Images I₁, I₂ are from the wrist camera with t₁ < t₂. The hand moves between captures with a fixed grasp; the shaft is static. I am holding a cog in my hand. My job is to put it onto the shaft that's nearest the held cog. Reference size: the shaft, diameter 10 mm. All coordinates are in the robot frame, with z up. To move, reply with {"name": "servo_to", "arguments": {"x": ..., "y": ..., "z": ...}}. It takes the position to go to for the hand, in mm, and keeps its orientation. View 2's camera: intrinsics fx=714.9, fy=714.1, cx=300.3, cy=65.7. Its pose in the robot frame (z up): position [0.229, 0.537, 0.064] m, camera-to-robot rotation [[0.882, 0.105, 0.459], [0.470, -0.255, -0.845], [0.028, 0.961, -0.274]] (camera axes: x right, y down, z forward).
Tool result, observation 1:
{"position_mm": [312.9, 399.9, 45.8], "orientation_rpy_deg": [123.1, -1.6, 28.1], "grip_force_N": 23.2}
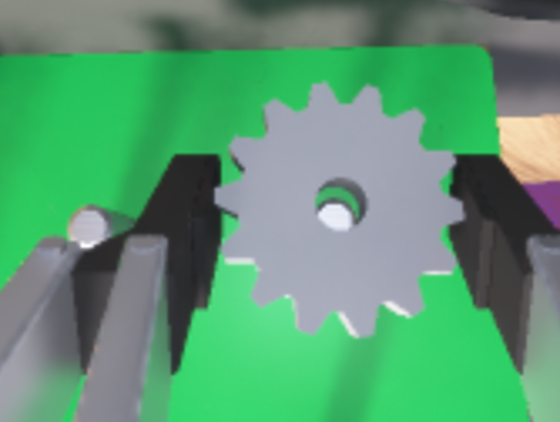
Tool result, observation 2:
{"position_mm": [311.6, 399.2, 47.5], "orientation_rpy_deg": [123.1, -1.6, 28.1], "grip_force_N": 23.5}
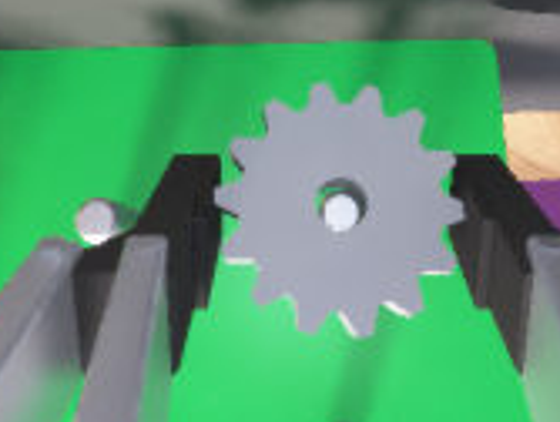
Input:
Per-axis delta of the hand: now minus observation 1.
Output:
[-1.3, -0.7, 1.7]
